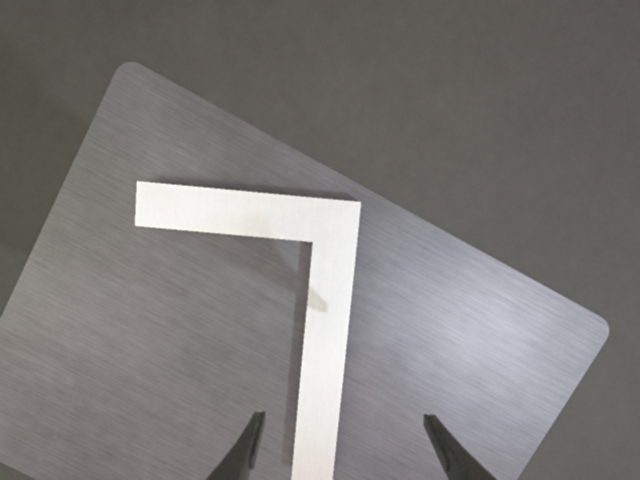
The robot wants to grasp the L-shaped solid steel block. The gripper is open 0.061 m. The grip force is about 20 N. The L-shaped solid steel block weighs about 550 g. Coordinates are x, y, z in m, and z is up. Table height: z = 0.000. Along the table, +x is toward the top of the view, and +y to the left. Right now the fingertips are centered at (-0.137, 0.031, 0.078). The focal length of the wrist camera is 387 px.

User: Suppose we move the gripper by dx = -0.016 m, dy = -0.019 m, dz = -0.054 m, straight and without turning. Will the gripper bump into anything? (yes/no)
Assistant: no
